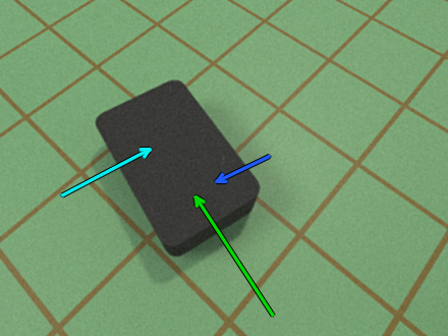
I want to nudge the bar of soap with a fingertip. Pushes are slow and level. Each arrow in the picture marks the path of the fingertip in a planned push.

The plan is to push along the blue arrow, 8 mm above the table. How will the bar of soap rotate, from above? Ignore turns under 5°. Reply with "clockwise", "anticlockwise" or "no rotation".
clockwise
